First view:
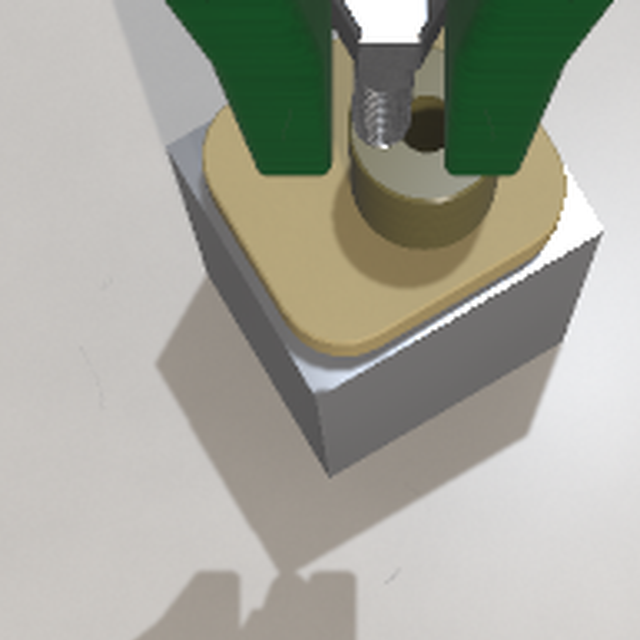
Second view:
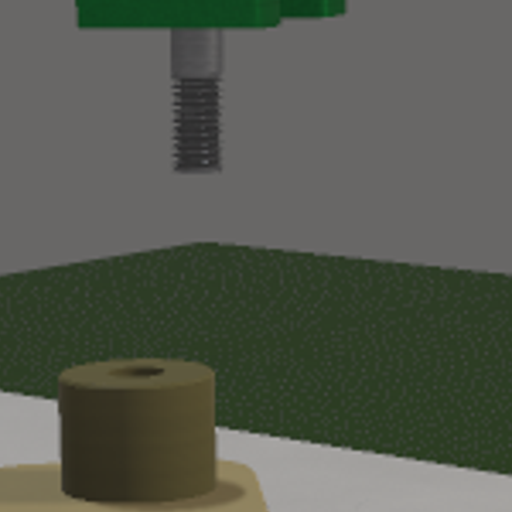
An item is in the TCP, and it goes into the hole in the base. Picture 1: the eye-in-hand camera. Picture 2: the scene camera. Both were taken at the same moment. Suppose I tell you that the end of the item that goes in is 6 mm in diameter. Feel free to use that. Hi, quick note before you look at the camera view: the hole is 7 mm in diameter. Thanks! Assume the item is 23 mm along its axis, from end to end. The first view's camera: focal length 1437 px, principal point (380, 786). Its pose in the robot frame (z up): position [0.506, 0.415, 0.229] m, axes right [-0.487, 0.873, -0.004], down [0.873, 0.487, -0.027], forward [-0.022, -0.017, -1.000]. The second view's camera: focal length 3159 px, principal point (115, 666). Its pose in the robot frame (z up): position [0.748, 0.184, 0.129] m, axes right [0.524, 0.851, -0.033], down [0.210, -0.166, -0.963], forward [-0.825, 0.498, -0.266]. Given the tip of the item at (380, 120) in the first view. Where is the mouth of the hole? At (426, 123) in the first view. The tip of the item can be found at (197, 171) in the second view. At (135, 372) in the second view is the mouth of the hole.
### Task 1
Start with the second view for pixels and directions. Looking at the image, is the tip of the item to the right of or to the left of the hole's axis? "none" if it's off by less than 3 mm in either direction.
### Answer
Right
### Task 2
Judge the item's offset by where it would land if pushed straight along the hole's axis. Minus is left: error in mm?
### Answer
7.9 mm
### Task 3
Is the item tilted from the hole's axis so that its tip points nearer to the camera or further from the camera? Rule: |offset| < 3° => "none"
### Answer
none
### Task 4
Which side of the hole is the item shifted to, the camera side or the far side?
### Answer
The camera side, 10.4 mm.
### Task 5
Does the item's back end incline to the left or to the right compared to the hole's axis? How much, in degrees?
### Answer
1° right
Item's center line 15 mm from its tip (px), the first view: (386, 38)
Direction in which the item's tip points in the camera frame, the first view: [-0.03, 0.02, 1.00]
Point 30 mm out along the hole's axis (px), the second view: (127, 117)
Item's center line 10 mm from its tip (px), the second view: (197, 82)
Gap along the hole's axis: 24.7 mm
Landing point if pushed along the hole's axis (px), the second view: (203, 385)
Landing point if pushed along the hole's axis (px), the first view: (381, 223)
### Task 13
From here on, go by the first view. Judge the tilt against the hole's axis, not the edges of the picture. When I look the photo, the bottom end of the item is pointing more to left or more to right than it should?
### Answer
left
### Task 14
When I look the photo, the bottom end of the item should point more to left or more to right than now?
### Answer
right
